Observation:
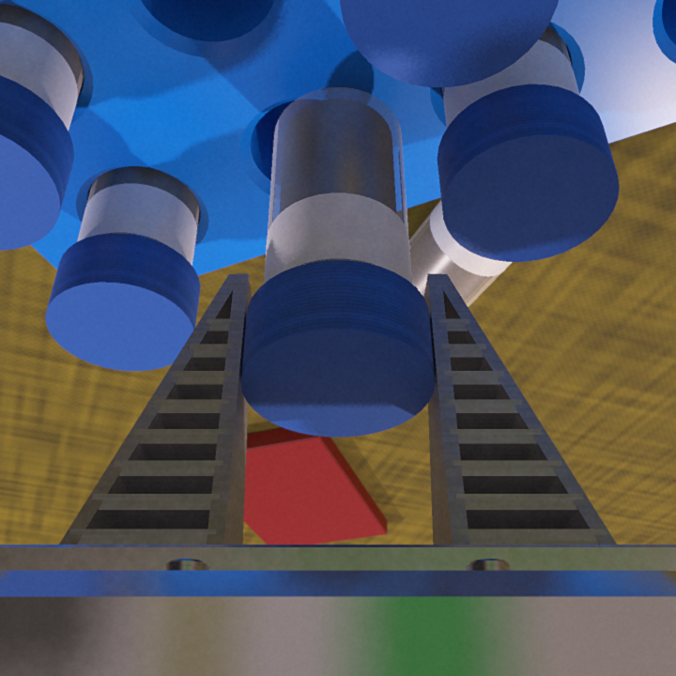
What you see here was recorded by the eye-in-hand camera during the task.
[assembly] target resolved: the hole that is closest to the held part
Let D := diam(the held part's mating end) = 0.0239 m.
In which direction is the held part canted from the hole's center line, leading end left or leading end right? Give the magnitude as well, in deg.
0°

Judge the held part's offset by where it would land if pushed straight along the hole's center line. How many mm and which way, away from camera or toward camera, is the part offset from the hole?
10.9 mm toward the camera.

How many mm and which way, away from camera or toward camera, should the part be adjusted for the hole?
10.9 mm away from the camera.

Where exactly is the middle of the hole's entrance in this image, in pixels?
(310, 155)

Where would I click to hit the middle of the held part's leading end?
(337, 136)

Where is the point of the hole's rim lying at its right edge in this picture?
(370, 156)

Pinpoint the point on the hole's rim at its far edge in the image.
(310, 199)

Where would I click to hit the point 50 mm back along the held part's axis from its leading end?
(337, 351)

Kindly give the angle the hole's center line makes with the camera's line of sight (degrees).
41°

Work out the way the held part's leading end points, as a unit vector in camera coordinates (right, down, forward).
[0.00, -0.80, 0.60]

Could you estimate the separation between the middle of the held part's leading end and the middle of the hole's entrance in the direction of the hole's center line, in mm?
7.2 mm

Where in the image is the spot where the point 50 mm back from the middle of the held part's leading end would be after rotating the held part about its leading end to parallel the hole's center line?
(337, 351)

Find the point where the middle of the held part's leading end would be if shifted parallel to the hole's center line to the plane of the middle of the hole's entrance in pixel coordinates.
(337, 112)
